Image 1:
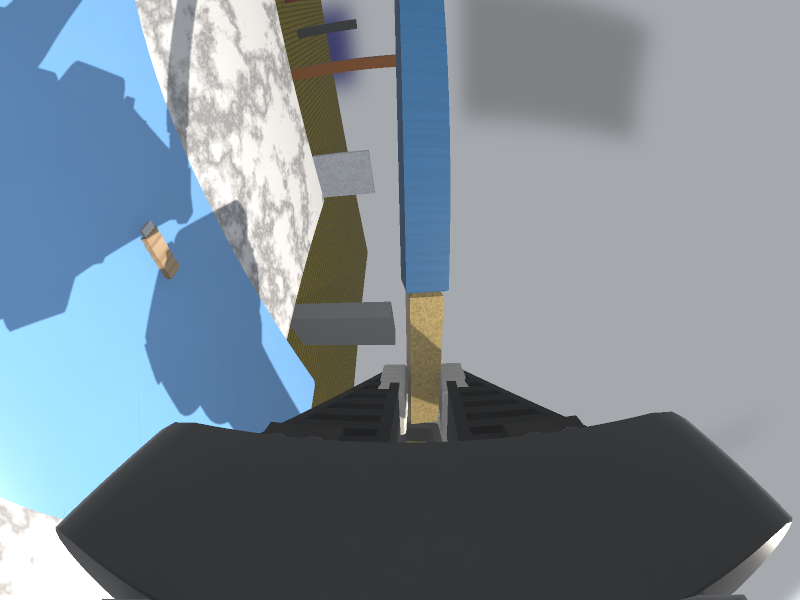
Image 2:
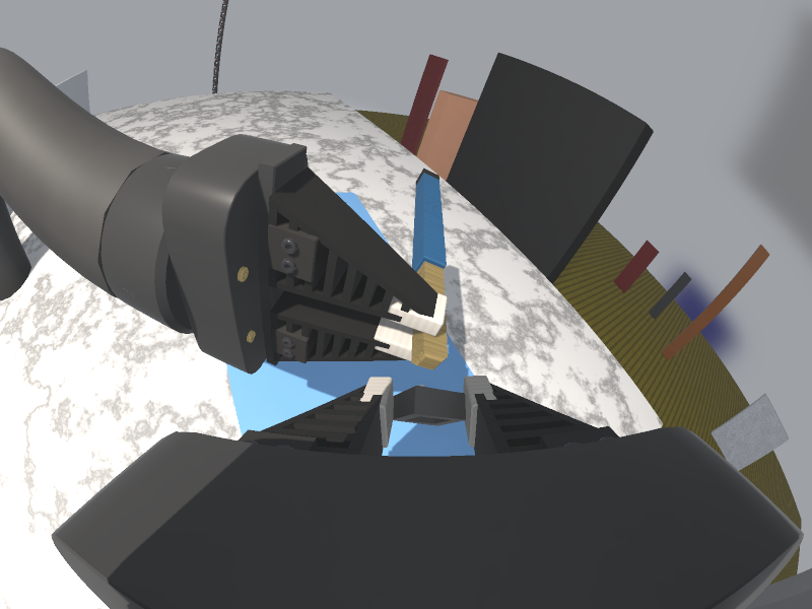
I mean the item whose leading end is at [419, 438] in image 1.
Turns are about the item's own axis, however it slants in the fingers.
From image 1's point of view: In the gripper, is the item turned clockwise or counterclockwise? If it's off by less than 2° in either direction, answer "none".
counterclockwise
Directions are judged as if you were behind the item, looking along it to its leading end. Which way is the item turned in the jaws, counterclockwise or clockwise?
clockwise
